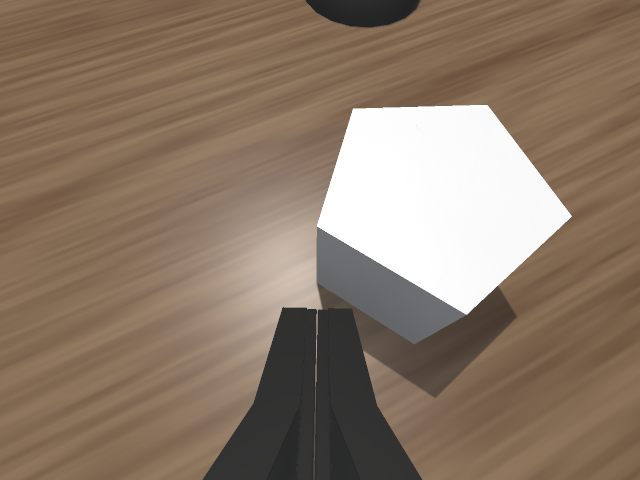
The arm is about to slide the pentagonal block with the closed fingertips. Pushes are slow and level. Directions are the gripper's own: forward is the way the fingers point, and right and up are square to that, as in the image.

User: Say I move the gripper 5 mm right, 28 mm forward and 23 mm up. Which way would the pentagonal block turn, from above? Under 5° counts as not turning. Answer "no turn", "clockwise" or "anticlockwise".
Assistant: clockwise

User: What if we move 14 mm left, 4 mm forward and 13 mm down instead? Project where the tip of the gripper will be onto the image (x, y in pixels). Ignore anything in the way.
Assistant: [261, 375]

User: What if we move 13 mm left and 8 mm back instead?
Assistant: [253, 374]

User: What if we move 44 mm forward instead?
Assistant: [318, 254]

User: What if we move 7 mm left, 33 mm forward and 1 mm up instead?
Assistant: [293, 267]
